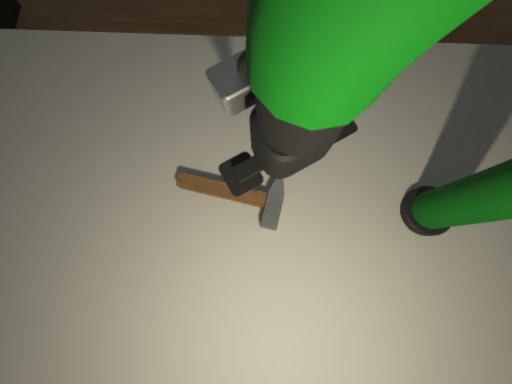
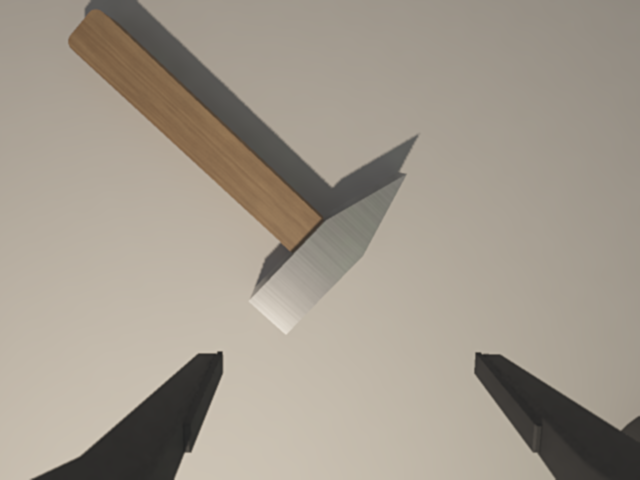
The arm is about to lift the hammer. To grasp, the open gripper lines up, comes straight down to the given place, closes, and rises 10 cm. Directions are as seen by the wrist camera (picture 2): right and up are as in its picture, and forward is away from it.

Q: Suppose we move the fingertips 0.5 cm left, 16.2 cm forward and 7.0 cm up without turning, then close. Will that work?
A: No

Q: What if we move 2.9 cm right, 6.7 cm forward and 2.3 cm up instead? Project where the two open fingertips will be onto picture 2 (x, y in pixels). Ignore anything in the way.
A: [331, 260] and [496, 261]

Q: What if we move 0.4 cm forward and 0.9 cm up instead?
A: [226, 323] and [469, 324]

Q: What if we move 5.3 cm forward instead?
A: [250, 325] and [427, 326]
